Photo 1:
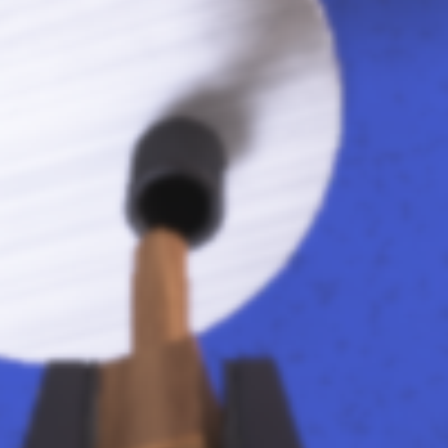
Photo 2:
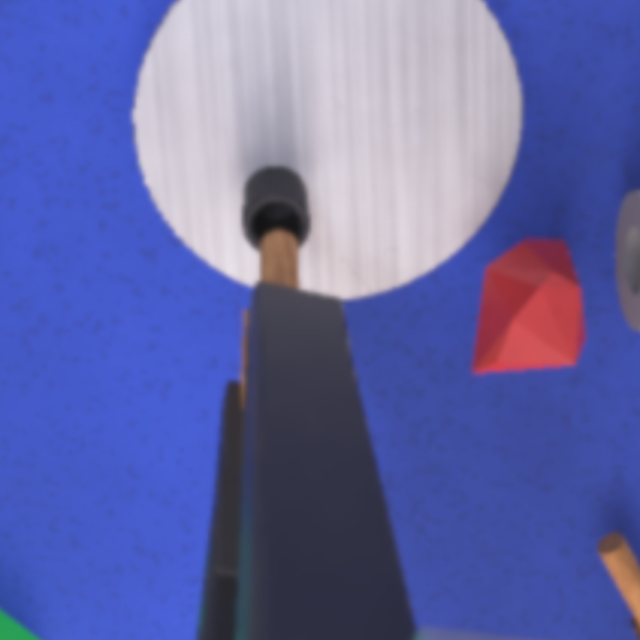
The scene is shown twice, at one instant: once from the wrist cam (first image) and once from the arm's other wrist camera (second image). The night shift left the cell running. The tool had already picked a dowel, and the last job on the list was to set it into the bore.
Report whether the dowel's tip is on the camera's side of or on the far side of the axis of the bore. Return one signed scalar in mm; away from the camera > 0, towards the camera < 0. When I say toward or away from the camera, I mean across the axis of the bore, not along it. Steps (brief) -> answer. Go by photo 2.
Photo 2: tip at (279,248), bore at (276,226)
Photo 1: tip at (159,256), bore at (174,210)
Let g be the gap along the axis, d the offset away from photo 2's camera, and s the offset to the right in photo 2
s ≈ 0.2 mm
In photo 2 it looks 3.8 mm out along the axis: 0.39 g + 0.92 d = 3.8
In photo 1 it looks 5.6 mm out along the axis: 0.42 g - 0.34 d - 0.84 s = 5.6
Solving: g = 12.7 mm, d = -1.3 mm
=> -1.3
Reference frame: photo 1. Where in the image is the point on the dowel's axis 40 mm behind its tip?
(162,442)
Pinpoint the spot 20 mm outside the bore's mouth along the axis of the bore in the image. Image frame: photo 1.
(167,285)
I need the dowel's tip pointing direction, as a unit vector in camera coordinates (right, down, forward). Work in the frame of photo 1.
[0.00, -0.30, 0.95]
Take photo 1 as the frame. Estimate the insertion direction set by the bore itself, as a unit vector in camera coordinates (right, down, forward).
[0.05, -0.29, 0.96]
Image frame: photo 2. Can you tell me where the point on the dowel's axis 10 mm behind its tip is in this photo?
(279,275)
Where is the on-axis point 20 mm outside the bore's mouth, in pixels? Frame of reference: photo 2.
(279,272)
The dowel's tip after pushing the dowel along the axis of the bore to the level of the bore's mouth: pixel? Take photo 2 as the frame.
(277,219)
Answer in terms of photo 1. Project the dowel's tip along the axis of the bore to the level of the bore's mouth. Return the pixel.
(164,211)
